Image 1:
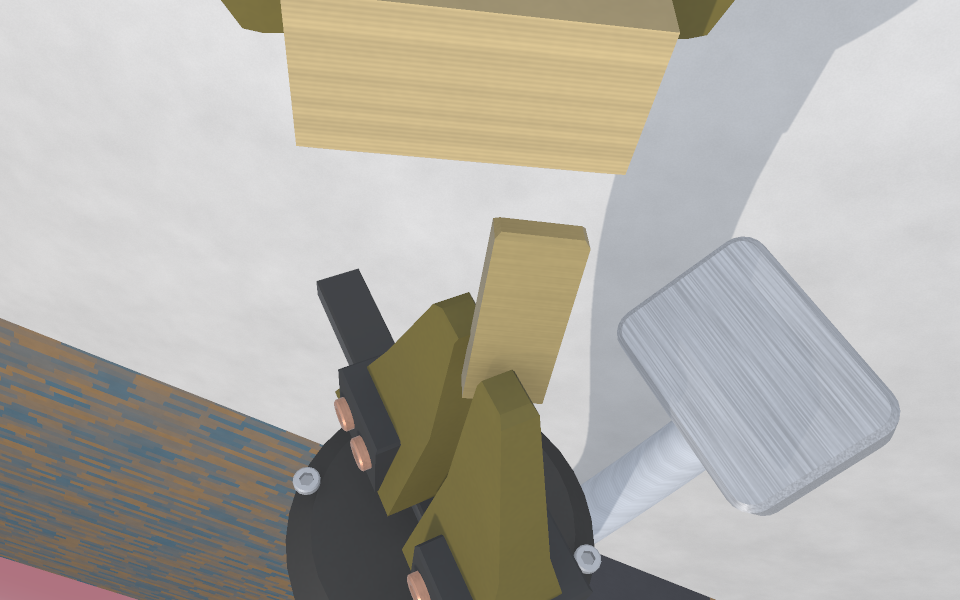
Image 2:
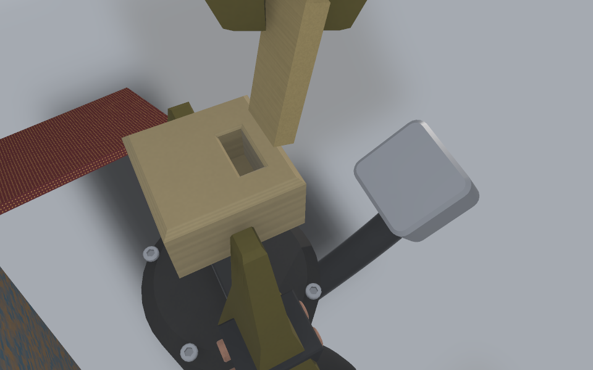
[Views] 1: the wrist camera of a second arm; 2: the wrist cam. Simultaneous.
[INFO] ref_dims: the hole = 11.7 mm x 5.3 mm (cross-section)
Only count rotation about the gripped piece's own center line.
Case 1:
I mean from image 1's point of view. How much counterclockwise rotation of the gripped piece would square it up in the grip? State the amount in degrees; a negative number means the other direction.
+27

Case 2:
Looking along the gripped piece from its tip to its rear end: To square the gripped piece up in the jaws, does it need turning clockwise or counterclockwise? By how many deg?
counterclockwise, 27 deg

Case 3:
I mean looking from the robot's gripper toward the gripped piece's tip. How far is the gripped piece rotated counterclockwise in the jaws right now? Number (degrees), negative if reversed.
+27
